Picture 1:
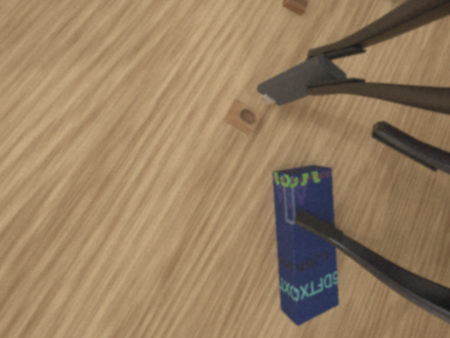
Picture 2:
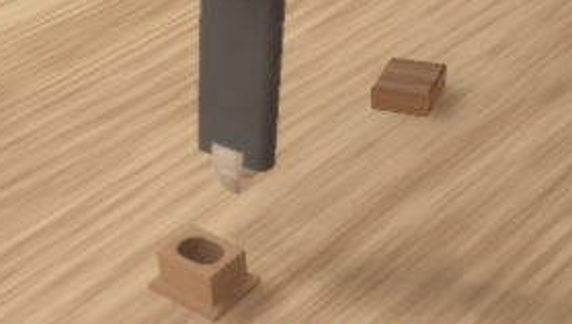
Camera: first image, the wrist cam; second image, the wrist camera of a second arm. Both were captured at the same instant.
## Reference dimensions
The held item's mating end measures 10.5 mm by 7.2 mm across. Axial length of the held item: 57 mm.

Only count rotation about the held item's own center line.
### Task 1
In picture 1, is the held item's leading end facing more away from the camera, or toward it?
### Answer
away
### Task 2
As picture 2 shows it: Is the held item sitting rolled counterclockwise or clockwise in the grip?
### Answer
clockwise
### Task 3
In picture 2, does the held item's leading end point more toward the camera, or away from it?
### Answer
away
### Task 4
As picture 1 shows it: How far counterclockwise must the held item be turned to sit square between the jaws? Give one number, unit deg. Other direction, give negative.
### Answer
28
